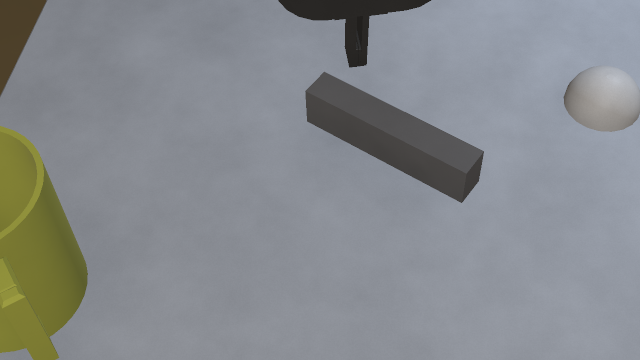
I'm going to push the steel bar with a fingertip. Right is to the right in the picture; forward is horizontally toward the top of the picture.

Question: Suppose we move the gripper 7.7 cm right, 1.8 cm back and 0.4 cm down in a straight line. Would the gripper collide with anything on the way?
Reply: No
